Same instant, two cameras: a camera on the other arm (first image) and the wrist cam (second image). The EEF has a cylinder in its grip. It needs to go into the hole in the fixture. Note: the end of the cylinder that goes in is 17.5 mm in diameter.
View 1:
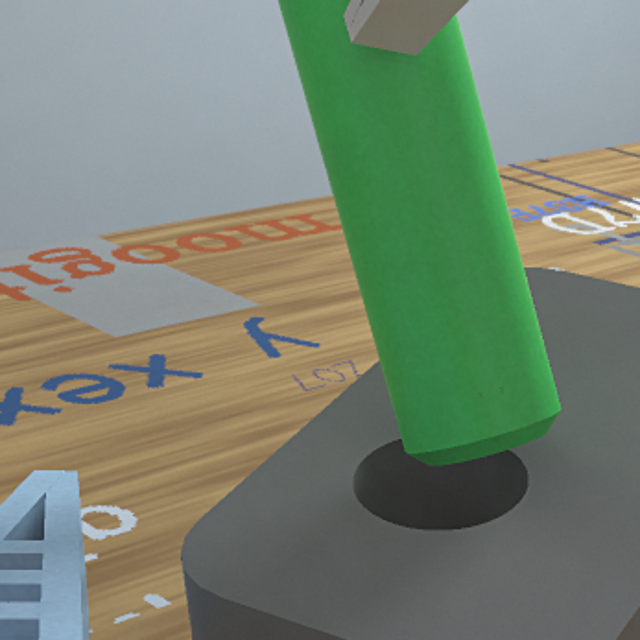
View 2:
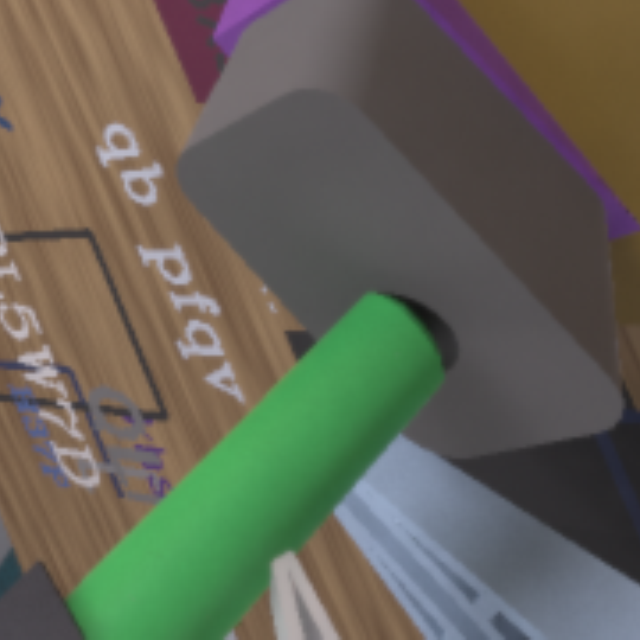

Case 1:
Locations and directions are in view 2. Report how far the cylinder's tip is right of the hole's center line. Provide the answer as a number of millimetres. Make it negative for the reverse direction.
0.5

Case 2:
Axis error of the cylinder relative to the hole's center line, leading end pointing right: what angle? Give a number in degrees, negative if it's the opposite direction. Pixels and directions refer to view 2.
28

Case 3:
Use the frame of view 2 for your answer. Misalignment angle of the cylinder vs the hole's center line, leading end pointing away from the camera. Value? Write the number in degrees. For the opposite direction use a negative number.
-9

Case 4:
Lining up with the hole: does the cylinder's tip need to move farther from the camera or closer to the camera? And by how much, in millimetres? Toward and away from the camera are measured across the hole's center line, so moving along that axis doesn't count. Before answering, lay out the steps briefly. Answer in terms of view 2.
View 2: leading end at [408, 332], hole at [404, 334]
View 1: leading end at [487, 447], hole at [440, 479]
Let g be the gap along the axis, d the offset away from view 2's camera, and s the offset to the right in view 2
s ≈ 0.5 mm
In view 2 it looks -0.5 mm out along the axis: 0.79 g + 0.62 d = -0.5
In view 1 it looks 5.2 mm across the axis (right is positive): -0.97 d + 0.23 s = 5.2
Solving: g = 3.5 mm, d = -5.2 mm
Answer: 5.2 mm farther

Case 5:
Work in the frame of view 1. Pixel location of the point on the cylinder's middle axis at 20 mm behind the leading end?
[438, 268]

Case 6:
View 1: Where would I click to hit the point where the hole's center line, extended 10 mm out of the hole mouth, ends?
[438, 400]

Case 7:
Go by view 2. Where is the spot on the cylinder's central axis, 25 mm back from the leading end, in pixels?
[316, 430]

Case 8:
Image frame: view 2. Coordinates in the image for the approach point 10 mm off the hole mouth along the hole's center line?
[397, 382]

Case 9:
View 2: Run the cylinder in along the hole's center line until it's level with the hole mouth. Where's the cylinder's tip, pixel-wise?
[410, 315]

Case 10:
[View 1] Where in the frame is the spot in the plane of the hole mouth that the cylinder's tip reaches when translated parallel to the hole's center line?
[487, 474]

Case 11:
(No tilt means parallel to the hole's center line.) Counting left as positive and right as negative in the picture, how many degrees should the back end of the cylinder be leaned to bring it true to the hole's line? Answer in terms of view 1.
-15°

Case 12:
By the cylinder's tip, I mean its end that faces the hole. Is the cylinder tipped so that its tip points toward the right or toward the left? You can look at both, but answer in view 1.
Its tip points toward the right.
